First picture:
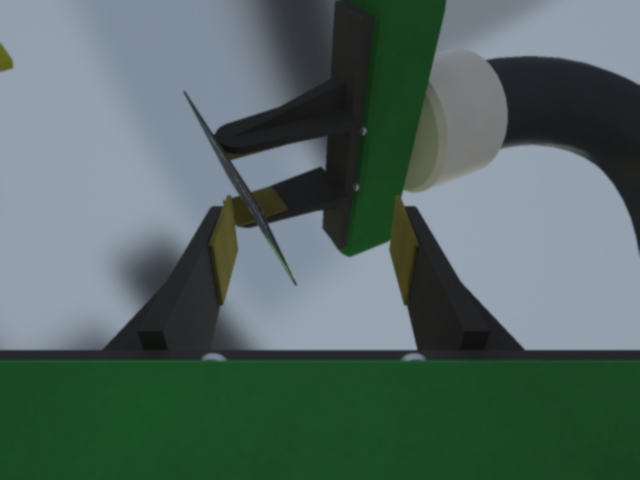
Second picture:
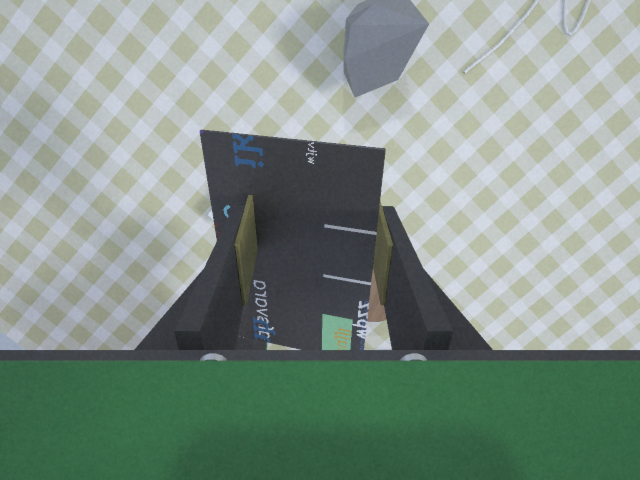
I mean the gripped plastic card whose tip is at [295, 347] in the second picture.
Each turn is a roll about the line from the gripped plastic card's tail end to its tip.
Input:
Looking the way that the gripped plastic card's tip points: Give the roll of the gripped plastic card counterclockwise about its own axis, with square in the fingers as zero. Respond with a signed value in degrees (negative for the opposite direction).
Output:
-15
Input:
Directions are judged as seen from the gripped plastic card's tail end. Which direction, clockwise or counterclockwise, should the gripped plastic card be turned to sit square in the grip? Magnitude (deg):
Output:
Counterclockwise, 15°
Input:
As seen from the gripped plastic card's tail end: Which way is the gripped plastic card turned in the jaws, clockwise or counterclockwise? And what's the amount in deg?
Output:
Clockwise, 15°
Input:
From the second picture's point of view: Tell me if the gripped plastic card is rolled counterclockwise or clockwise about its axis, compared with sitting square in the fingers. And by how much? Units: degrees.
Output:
Clockwise, 15°
